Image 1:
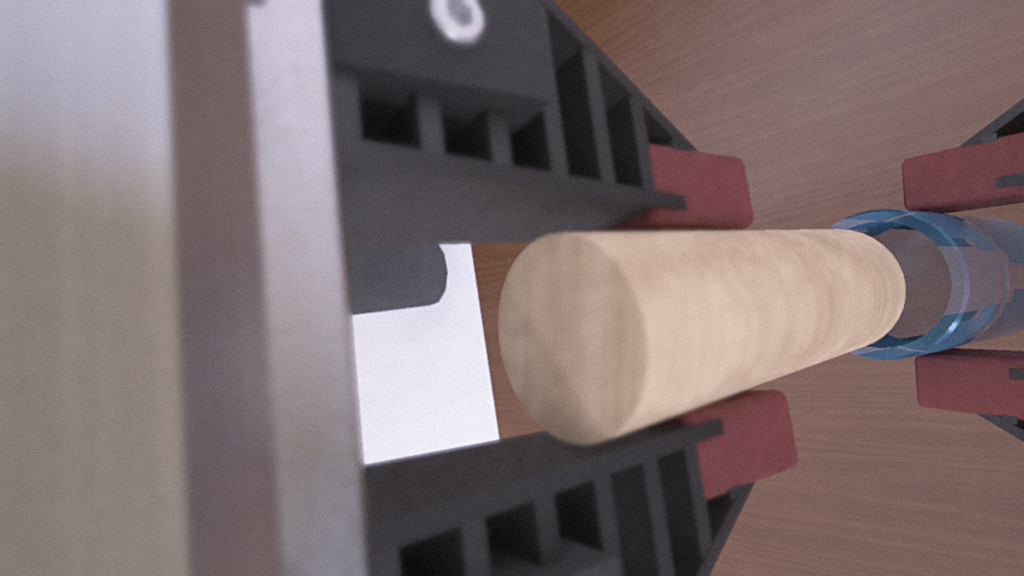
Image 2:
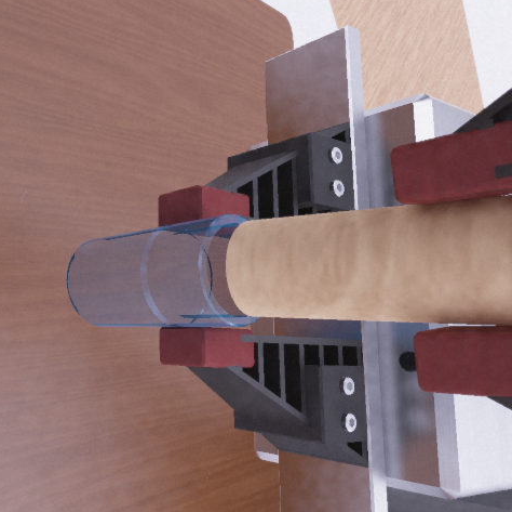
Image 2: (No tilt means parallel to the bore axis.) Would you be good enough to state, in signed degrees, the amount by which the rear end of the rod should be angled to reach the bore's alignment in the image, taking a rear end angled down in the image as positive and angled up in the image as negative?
-3°
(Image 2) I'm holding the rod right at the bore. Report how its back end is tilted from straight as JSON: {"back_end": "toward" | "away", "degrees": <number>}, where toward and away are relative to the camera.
{"back_end": "away", "degrees": 6}
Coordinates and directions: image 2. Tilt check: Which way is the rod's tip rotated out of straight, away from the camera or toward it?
The tip is rotated 6° toward the camera.
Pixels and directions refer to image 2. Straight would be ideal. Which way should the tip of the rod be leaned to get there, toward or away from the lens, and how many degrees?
Away from the lens, 6°
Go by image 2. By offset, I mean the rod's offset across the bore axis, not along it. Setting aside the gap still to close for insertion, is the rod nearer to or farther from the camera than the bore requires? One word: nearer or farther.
nearer
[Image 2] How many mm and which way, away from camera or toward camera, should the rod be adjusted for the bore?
3.2 mm away from the camera.
